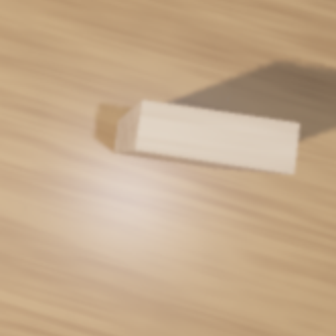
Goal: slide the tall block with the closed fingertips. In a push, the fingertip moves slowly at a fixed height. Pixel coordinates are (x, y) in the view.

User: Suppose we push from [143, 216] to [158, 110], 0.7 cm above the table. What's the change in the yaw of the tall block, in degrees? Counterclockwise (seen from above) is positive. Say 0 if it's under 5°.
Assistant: -67
